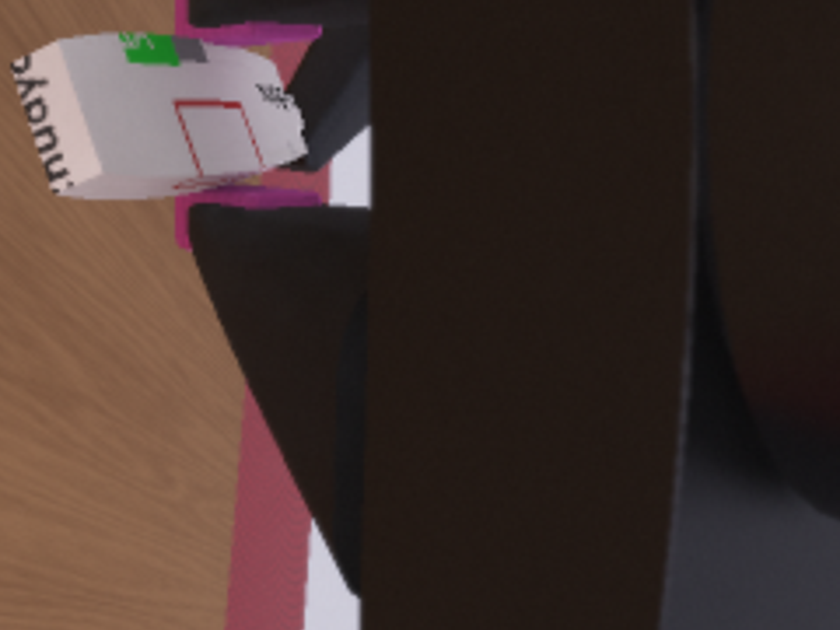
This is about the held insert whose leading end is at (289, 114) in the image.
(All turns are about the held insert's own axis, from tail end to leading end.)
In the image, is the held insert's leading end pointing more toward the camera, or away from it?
Away
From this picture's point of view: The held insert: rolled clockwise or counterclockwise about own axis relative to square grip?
Counterclockwise
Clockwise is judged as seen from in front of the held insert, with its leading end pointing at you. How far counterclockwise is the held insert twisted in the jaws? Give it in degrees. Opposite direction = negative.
-22
